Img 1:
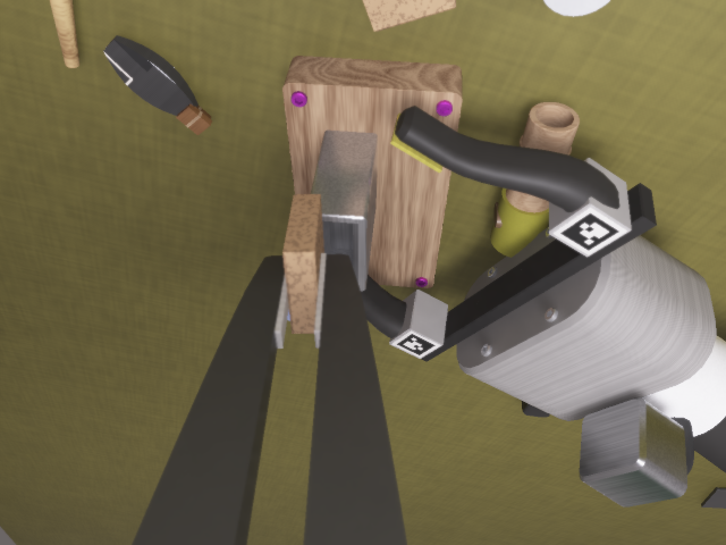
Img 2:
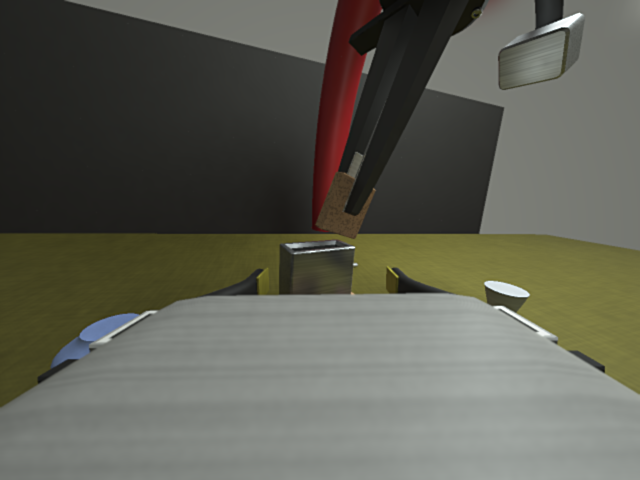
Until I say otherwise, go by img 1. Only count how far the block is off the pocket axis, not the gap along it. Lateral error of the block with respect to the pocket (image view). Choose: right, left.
Left

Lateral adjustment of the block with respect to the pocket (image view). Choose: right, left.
Right

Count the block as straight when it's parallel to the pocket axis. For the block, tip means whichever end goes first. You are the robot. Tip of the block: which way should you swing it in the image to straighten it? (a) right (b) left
a

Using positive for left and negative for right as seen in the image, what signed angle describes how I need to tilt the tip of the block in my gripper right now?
-3°

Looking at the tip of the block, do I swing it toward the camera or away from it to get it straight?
Toward

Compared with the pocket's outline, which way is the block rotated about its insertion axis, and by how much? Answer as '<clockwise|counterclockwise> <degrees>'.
counterclockwise 2

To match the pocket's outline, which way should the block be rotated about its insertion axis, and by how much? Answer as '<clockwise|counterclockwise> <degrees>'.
clockwise 2

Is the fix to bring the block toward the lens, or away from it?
Away from the lens, 14.1 mm.

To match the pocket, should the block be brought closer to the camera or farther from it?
Farther
